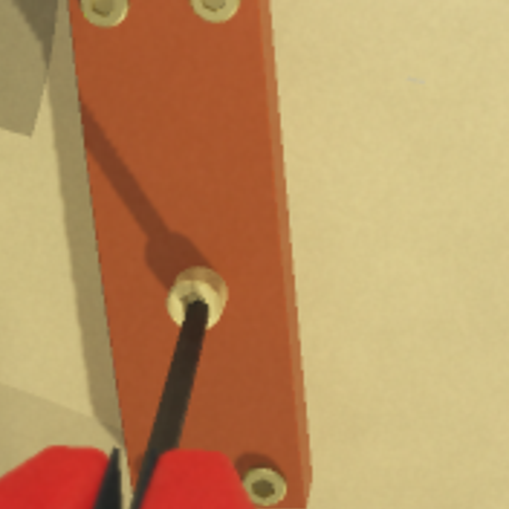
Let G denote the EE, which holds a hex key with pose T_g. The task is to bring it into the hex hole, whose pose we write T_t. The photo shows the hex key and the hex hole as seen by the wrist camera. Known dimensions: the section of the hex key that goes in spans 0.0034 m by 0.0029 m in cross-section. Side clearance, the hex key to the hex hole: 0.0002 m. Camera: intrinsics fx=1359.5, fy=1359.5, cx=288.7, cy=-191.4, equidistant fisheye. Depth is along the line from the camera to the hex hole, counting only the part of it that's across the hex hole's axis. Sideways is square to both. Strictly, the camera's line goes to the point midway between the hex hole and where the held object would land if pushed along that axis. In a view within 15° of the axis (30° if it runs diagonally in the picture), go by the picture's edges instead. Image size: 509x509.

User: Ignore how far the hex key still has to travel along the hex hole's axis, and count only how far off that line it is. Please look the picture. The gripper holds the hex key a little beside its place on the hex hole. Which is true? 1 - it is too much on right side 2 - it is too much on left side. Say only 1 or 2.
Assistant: 1
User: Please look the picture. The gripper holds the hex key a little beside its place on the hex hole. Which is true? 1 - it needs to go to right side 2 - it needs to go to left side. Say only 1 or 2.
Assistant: 2
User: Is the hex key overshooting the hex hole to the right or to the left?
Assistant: right
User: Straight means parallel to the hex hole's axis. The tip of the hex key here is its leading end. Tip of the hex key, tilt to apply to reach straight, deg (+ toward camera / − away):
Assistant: 7°
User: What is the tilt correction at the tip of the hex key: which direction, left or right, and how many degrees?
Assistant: Right, 3°
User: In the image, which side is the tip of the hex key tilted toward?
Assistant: Left
